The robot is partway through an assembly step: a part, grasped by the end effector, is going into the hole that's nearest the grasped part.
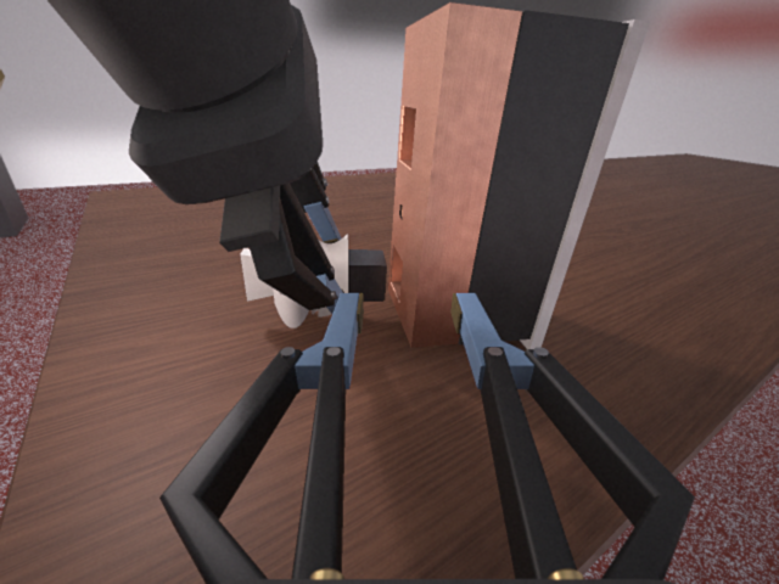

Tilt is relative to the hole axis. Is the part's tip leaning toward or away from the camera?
It's leaning toward the camera.

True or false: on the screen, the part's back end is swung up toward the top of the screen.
True
